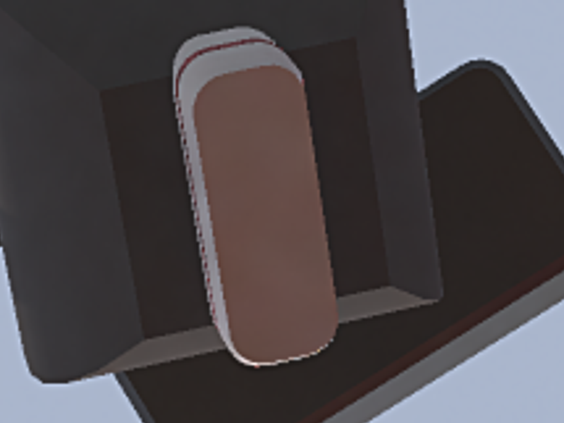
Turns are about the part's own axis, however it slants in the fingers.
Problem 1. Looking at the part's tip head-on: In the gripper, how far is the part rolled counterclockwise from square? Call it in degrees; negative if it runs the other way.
-22.1

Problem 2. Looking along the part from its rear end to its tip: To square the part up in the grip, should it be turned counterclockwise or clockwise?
Clockwise

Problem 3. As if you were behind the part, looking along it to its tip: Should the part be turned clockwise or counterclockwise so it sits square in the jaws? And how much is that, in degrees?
Clockwise, 22.1°
